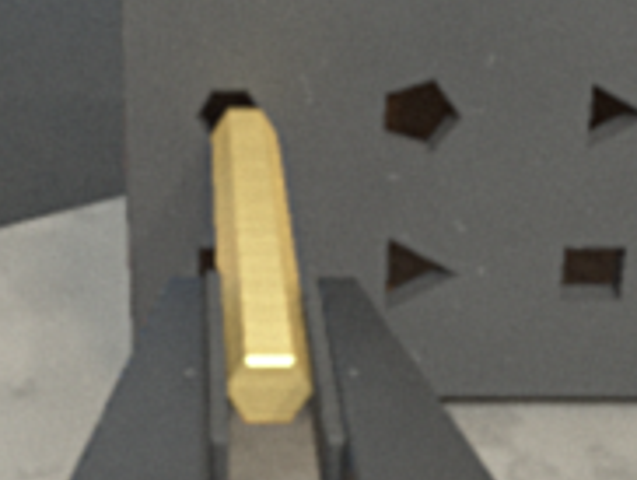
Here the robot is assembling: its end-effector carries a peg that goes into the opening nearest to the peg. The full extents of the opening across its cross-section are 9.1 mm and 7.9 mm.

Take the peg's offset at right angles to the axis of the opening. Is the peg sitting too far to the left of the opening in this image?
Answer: No
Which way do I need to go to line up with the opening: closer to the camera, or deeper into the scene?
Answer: Closer to the camera.
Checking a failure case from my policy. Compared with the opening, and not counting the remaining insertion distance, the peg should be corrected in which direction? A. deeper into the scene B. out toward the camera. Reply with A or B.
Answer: B
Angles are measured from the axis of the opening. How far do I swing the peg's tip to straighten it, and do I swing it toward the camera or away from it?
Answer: 2°, away from the camera
